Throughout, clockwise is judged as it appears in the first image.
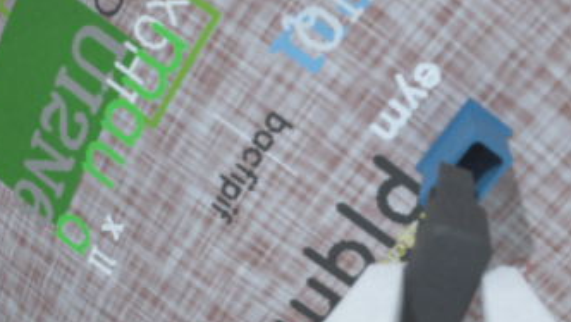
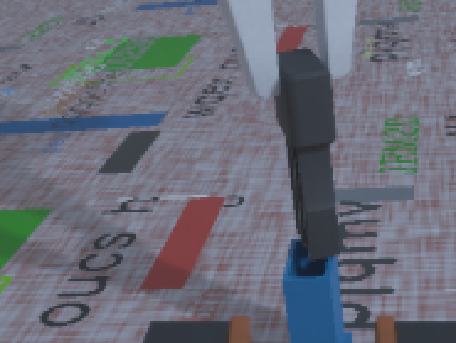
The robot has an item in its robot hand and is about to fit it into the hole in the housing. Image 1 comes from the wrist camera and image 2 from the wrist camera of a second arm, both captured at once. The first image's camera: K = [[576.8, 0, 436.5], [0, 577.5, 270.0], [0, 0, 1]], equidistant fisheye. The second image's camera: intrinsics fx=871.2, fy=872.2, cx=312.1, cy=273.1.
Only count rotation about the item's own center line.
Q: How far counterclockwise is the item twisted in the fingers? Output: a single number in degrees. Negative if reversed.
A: -19.3
